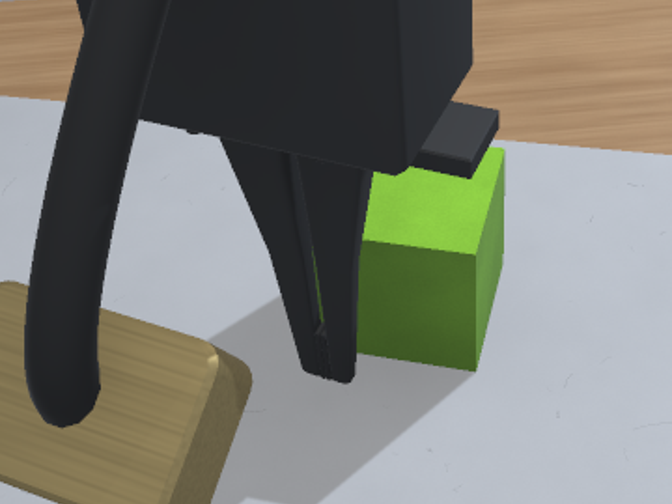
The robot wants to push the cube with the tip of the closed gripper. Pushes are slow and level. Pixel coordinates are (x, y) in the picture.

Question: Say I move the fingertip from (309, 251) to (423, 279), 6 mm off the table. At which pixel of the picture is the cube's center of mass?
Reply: (413, 248)

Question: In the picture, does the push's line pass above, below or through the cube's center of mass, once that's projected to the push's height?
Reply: Above it

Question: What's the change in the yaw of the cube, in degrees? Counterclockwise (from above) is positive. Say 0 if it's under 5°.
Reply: -26
